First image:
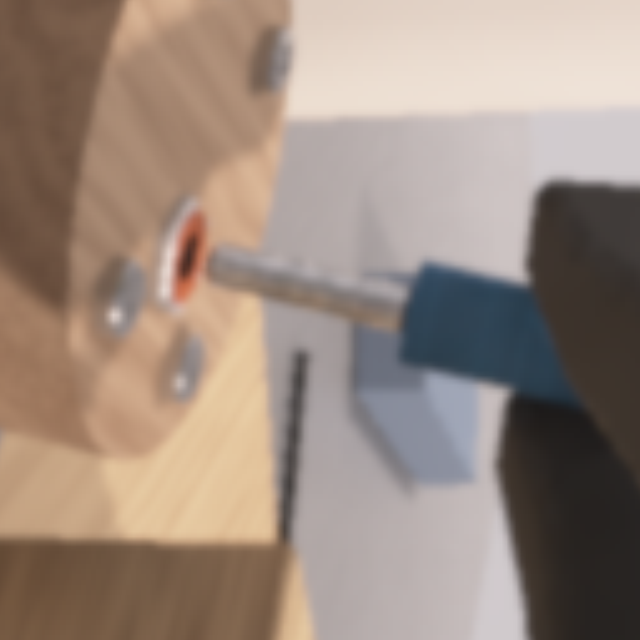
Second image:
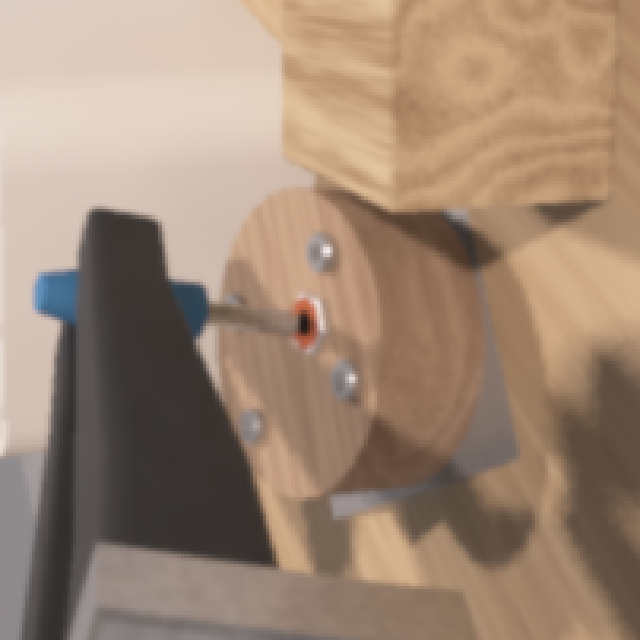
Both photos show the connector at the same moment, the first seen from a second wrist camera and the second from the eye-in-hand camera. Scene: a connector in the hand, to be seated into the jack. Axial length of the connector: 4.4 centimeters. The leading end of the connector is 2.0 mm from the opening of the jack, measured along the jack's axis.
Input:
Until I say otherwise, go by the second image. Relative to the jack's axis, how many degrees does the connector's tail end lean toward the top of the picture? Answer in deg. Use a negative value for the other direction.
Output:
+7

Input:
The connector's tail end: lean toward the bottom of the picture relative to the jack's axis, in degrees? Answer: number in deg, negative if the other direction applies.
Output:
-7

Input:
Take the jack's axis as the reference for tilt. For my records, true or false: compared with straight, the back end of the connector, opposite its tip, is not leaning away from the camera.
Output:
False

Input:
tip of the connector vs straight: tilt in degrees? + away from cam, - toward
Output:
-2°
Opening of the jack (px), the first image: (188, 256)
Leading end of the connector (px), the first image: (209, 261)
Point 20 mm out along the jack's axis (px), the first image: (409, 303)
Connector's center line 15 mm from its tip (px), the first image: (377, 303)
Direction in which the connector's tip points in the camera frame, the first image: [-0.95, -0.22, 0.21]
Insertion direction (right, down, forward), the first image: [-0.93, -0.17, 0.33]
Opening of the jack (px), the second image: (304, 323)
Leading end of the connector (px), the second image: (294, 323)
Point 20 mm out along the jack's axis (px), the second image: (197, 325)
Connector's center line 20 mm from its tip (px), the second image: (184, 310)
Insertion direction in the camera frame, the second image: [0.92, 0.01, 0.39]
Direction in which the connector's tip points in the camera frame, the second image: [0.93, 0.13, 0.35]
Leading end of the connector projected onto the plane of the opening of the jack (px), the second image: (305, 323)
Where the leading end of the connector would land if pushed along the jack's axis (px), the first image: (188, 257)
